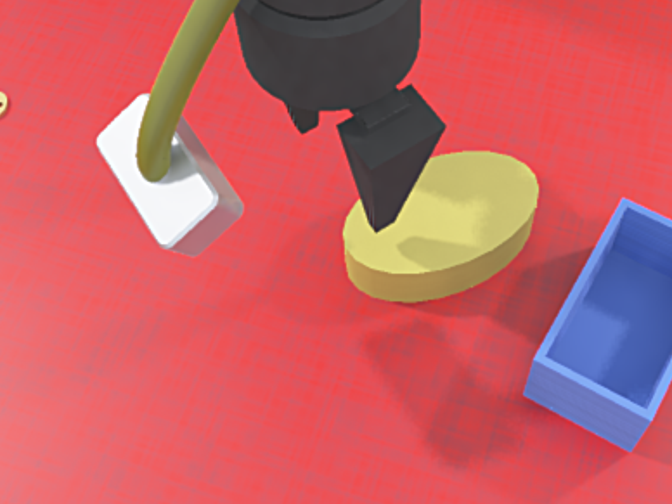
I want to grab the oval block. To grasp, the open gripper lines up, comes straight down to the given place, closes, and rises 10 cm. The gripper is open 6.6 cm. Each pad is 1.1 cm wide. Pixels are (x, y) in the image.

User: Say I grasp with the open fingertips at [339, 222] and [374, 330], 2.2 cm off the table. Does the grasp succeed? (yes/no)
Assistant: no
